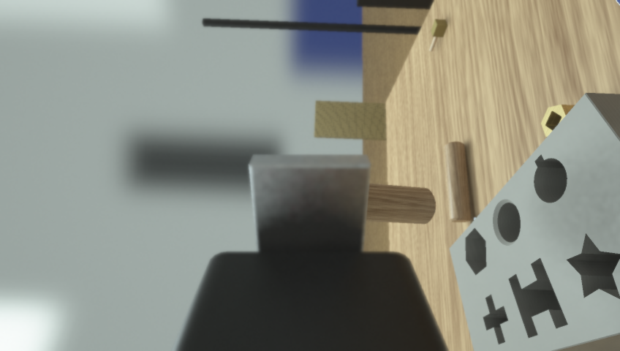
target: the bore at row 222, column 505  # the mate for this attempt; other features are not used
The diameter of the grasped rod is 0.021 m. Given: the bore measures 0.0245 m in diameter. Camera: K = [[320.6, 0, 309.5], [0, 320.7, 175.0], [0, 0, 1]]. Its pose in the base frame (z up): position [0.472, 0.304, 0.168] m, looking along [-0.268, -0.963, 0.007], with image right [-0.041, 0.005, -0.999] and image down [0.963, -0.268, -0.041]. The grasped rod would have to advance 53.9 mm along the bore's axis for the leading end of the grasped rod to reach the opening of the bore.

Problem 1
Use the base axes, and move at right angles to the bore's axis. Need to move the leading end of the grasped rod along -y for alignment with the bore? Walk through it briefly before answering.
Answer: Move toward the bottom of the picture ≈ 7.7 mm, along [0.99, -0.17, 0.00]
Move to the far side ≈ 13.7 mm, along [-0.17, -0.99, 0.00]
y: 7.7 × -0.17 + 13.7 × -0.99 = -14.9 mm
So: Yes
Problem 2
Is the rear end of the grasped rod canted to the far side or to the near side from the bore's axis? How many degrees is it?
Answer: Near side, 14°
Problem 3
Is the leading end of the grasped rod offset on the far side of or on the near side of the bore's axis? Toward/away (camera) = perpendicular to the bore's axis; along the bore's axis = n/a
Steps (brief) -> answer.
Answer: Tip at (426, 205), bore at (505, 222)
Gap along the axis ≈ 53.9 mm
Pushed straight in, it lands at (519, 209)
Its miss has a component of 14.3 px to the near side
Scale that way ≈ 1.04 px/mm
Offset = 14.3 / 1.04 = 13.8 mm
So: Near side
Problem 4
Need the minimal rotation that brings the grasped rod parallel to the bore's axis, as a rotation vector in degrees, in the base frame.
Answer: [14, -2, 0]
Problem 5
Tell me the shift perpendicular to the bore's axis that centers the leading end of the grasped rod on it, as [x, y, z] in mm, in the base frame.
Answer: [5.3, -14.8, 0.0]
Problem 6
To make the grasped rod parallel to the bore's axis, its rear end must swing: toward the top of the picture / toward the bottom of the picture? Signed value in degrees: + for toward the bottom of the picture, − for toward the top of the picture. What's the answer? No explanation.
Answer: 1
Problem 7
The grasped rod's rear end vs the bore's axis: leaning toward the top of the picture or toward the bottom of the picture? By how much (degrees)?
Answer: Up, 1°
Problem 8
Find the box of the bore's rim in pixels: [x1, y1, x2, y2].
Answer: [494, 202, 518, 242]
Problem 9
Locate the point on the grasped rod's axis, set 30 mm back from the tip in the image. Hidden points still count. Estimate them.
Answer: (379, 202)
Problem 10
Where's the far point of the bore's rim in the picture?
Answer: (494, 221)
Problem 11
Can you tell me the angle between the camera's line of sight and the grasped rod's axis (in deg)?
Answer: 56°
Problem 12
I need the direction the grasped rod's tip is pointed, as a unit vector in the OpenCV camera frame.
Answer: [0.97, 0.08, 0.24]
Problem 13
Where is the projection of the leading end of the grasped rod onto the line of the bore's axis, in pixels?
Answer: (418, 218)
